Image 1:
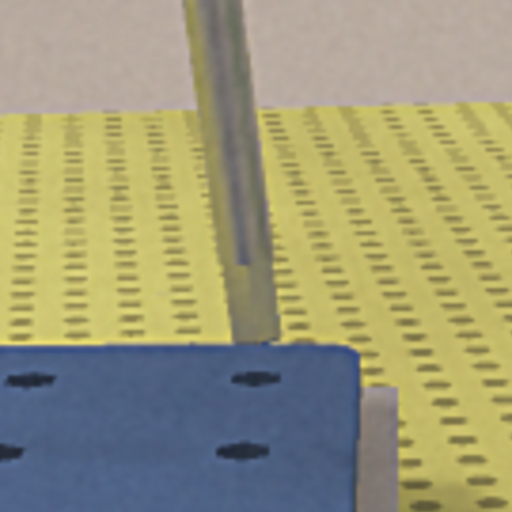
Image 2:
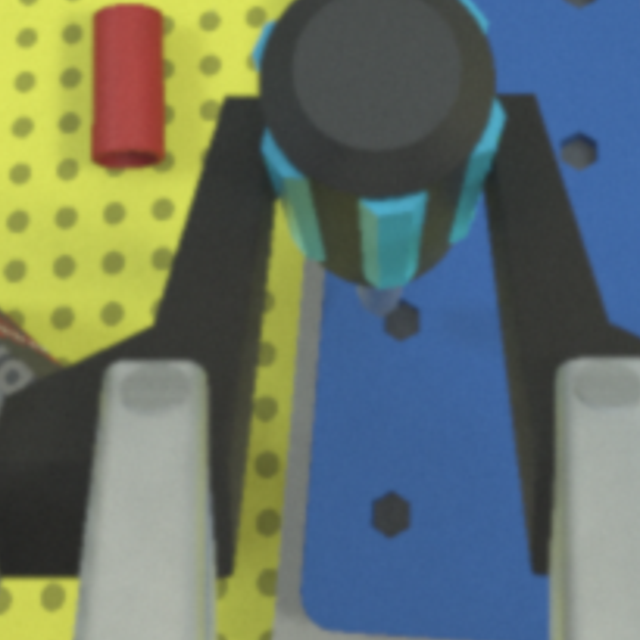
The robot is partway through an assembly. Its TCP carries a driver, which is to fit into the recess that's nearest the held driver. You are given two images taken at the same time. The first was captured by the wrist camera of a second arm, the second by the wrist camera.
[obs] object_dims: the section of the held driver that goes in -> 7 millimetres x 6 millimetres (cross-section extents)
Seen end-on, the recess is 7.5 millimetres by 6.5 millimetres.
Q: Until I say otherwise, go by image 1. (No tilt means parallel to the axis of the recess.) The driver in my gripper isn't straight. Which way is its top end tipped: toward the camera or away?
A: Away from the camera.
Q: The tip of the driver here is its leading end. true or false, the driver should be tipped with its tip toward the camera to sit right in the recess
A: false
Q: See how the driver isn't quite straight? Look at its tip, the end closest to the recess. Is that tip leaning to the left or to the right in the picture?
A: Right
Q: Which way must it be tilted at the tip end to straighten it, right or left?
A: left
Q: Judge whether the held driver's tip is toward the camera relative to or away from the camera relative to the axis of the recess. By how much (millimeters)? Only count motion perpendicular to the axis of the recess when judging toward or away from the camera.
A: toward, 1.5 mm
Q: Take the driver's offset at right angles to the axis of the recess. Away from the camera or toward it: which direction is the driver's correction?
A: Away from the camera.
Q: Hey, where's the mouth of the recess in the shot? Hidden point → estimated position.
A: (243, 451)
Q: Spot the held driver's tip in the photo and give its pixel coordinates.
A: (257, 339)
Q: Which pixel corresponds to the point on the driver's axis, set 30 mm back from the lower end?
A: (224, 92)
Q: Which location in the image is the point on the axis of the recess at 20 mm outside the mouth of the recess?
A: (237, 294)
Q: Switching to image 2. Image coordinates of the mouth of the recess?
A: (401, 320)
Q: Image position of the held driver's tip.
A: (379, 296)
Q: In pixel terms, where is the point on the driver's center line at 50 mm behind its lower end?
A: (379, 244)
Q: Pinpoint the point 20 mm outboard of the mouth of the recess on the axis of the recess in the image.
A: (390, 299)
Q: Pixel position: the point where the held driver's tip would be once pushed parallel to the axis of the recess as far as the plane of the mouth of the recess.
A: (388, 311)
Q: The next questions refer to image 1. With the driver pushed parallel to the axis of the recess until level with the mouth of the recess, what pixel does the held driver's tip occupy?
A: (261, 454)
